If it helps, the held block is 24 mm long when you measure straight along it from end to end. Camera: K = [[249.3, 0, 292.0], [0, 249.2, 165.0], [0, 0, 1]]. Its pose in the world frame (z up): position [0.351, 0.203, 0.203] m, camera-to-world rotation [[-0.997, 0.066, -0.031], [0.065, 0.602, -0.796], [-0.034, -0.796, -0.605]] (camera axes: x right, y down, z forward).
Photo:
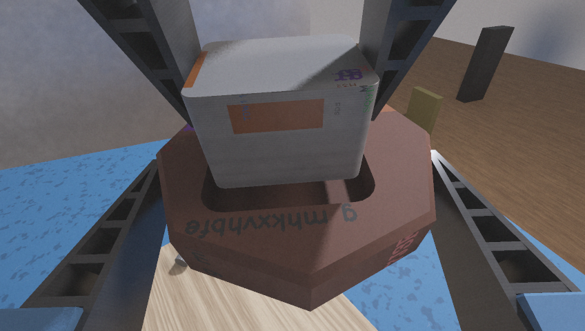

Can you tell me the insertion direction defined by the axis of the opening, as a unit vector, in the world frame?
[-0.01, -0.14, -0.99]
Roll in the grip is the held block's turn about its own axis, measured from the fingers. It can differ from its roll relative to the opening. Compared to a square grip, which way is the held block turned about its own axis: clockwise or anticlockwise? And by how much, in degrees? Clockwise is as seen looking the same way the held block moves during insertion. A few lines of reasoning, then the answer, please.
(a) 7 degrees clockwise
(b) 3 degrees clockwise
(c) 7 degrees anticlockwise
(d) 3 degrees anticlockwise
Across its leading end, its midline runs from (221, 151) to (349, 142)
Square in the fingers, that would run from (221, 149) to (349, 144)
So it's rolled about 3° anticlockwise
Answer: d
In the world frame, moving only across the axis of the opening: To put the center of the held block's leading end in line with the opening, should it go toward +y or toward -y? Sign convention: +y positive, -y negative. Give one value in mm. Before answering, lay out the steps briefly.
Move to the right ≈ 0.0 mm, along [-1.00, 0.00, 0.01]
Move away from the viewer ≈ -1.8 mm, along [0.00, -0.99, 0.14]
y: 0.0 × 0.0 + -1.8 × -0.99 = 1.8 mm
Answer: 1.8
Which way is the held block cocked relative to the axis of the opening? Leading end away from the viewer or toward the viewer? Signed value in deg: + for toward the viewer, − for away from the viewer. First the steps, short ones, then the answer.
Leading end at (285, 147)
20 mm back along its center line: (280, 78)
If it were straight, that would be at (280, 78)
The difference has a component of 0.0 px away from the viewer
At about 2.09 px/mm, that's 0.0 / 2.09 = 0.0 mm
Its tail end leans asin(0.0 / 20) = 0° that way
Answer: 0
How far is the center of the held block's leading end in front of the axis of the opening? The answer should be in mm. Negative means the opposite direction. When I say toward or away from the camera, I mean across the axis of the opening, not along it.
-1.8
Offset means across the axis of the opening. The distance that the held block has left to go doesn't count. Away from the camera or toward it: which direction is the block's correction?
Toward the camera.
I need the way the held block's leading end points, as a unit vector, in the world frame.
[-0.01, -0.14, -0.99]
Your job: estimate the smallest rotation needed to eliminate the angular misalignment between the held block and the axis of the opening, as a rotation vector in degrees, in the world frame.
[0, 0, 0]
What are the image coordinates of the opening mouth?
(286, 156)
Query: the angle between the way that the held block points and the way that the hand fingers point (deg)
1 degree
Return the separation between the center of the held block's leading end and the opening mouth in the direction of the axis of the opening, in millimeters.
1.8 mm
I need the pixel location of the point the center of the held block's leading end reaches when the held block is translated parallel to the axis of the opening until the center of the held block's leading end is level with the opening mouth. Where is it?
(285, 151)
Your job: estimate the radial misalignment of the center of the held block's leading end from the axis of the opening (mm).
1.8 mm
